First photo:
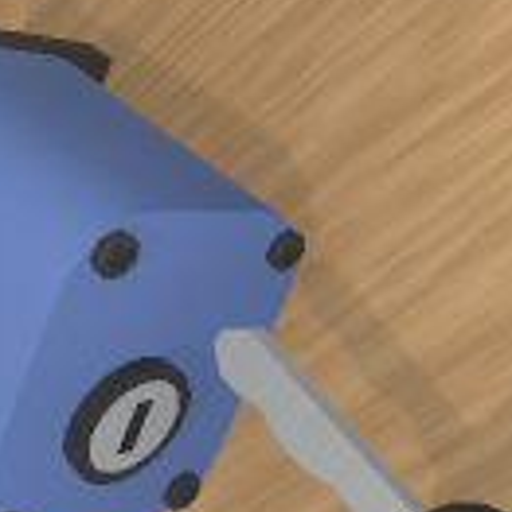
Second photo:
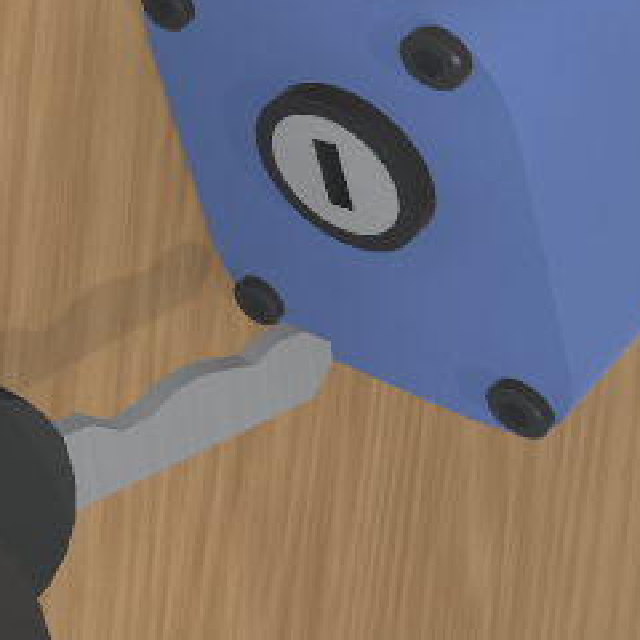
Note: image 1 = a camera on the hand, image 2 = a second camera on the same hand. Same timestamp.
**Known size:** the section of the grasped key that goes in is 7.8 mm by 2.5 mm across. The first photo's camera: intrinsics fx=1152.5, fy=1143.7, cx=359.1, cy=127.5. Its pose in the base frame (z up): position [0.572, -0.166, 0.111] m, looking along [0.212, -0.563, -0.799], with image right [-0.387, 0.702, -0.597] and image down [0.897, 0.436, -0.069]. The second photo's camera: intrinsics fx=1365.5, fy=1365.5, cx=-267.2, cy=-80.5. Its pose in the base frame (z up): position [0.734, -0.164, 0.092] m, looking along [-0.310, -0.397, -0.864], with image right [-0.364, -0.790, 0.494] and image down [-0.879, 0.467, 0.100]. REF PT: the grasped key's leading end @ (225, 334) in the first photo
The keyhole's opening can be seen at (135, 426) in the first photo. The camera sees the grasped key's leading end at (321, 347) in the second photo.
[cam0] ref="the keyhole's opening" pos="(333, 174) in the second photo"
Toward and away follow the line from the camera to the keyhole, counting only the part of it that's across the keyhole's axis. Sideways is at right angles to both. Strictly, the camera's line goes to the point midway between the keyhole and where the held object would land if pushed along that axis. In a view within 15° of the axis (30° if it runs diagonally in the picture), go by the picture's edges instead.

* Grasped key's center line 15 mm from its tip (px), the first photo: (304, 423)
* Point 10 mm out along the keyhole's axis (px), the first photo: (183, 473)
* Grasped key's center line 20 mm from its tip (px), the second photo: (163, 420)
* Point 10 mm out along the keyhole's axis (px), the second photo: (268, 231)
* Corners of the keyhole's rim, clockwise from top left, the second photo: (311, 137), (336, 144), (354, 211), (330, 203)
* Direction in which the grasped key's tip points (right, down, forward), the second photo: [0.91, -0.24, 0.35]
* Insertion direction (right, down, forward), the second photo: [0.79, -0.47, 0.40]
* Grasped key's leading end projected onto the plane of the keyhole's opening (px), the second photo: (359, 311)
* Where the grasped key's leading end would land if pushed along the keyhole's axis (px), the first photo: (193, 307)

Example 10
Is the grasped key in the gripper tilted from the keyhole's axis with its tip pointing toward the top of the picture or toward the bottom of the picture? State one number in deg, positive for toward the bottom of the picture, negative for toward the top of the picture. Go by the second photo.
+14

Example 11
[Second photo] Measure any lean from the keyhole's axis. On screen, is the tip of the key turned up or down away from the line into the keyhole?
down

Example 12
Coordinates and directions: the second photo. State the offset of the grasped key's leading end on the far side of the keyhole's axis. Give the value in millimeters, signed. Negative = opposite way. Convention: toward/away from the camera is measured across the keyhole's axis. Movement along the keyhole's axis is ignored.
+14.1

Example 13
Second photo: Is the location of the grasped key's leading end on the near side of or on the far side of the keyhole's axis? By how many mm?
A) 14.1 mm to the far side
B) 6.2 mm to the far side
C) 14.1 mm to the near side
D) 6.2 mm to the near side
A

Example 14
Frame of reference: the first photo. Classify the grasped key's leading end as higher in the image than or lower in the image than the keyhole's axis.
Higher

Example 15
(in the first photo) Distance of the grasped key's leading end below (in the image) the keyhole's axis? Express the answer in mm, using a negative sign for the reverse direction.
-15.6

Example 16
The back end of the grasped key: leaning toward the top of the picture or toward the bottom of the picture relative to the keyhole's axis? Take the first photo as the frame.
Down

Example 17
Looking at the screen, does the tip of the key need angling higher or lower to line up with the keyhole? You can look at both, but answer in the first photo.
Lower
